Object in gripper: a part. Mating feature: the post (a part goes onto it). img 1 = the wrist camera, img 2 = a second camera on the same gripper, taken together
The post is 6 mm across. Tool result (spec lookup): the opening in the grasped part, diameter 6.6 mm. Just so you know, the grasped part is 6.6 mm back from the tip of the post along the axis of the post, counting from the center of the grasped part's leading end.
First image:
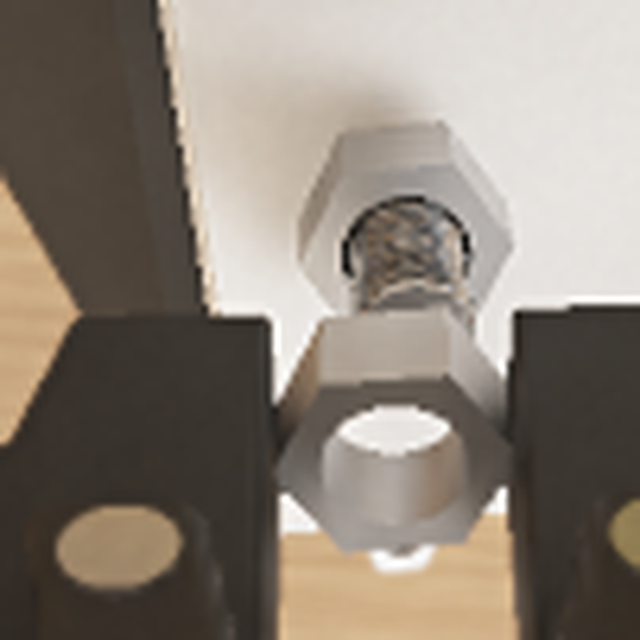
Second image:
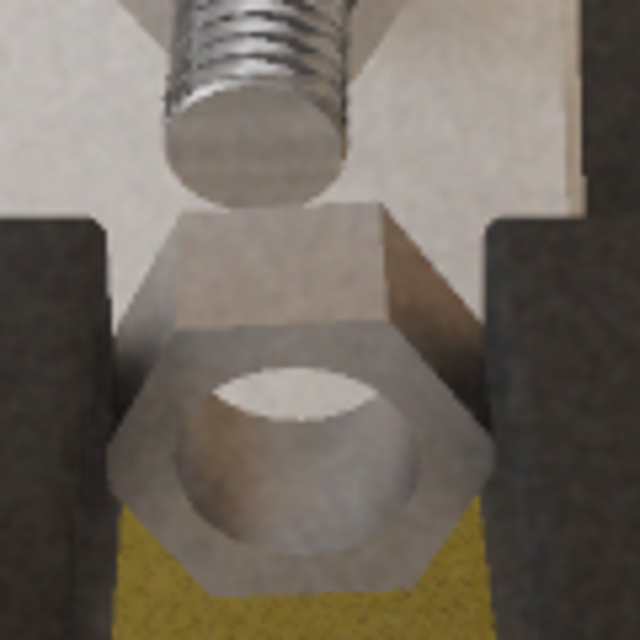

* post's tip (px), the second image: (254, 150)
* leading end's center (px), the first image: (393, 395)
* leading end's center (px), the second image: (294, 332)
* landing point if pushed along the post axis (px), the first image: (386, 324)
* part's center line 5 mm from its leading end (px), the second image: (296, 460)
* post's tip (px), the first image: (415, 337)
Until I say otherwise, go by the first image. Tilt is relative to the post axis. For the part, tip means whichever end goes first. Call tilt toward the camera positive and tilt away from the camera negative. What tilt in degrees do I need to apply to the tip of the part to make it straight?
-7°
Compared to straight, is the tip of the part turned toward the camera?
Yes
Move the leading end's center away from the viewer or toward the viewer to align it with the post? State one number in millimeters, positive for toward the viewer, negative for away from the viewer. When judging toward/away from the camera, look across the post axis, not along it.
-0.8
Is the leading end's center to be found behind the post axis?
no
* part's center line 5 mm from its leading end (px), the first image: (395, 466)
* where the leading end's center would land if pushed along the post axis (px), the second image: (298, 169)
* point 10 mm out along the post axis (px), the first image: (428, 448)
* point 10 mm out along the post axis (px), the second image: (241, 409)
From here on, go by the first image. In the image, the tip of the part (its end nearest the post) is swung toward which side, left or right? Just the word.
right
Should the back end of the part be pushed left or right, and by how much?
Right, 3°
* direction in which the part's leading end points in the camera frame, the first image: [-0.02, -0.76, 0.65]
